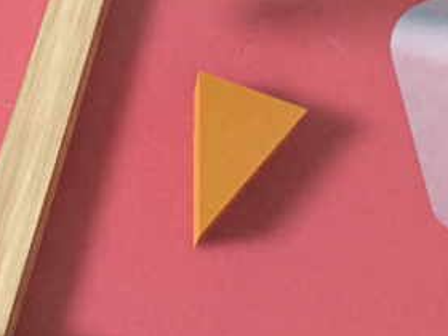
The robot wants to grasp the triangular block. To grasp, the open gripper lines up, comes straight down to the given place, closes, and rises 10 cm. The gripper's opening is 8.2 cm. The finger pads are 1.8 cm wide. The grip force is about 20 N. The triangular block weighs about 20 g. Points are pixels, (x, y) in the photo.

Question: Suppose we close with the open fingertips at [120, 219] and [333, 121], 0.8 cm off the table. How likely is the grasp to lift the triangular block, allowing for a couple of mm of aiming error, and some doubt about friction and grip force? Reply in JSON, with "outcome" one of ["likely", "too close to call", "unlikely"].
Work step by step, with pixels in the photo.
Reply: Way in: clear.
The fingers overlap it by 1.4 cm from their tips.
Width at the pads: 4.6 cm
Once gripped, the pads press on it about 5° from head-on.
Weight: about 20 g
Center of mass: [231, 146], 0.6 cm horizontally from the middle of where it's gripped
The pads can hold that.
Answer: {"outcome": "likely"}
